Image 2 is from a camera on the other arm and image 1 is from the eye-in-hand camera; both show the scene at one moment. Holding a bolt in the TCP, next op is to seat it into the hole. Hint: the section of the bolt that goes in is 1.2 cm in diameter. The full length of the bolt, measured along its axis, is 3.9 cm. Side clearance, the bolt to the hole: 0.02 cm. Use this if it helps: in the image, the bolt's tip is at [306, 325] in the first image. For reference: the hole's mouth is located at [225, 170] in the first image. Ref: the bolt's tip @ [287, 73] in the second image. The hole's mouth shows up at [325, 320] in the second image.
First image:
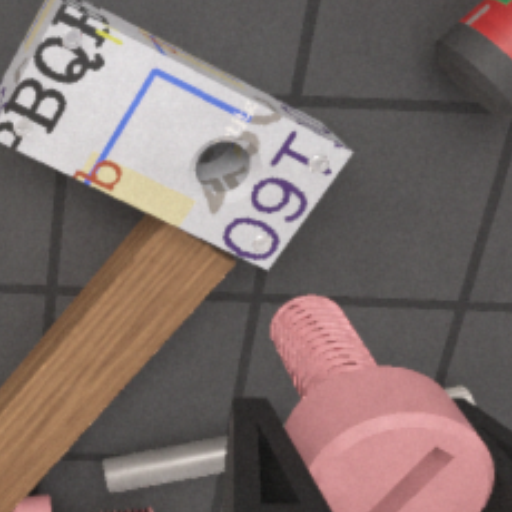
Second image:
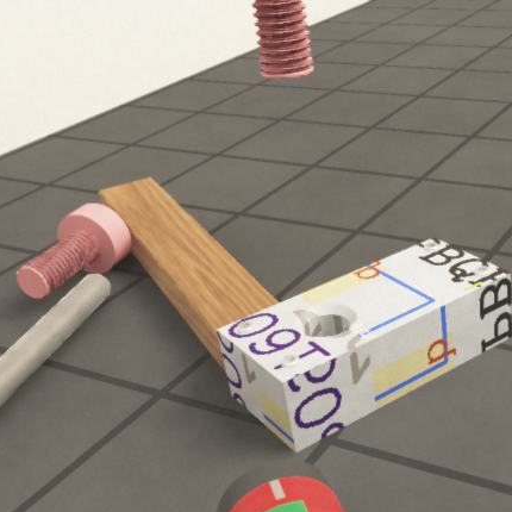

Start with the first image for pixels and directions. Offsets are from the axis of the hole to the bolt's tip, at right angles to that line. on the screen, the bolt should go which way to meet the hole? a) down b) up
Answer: b

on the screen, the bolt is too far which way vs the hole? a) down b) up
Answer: a

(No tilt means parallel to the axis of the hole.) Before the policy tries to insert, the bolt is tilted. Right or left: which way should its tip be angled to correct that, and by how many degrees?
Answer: Left, 2 degrees

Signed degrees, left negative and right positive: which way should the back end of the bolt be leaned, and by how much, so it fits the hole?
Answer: +2°

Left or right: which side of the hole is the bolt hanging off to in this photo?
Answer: left

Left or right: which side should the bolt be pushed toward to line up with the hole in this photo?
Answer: right

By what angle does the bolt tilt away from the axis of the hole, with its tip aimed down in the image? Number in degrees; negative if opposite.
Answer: 0
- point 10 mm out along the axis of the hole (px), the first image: [236, 187]
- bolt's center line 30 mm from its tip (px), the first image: [373, 445]
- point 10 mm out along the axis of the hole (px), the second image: [320, 286]
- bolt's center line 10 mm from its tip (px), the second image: [281, 26]
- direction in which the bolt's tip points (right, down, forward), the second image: [0.06, 0.87, 0.48]
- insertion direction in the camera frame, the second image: [0.07, 0.86, 0.51]
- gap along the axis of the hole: 62.8 mm
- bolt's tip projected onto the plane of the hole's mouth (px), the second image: [324, 314]
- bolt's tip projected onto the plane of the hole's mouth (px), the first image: [213, 177]
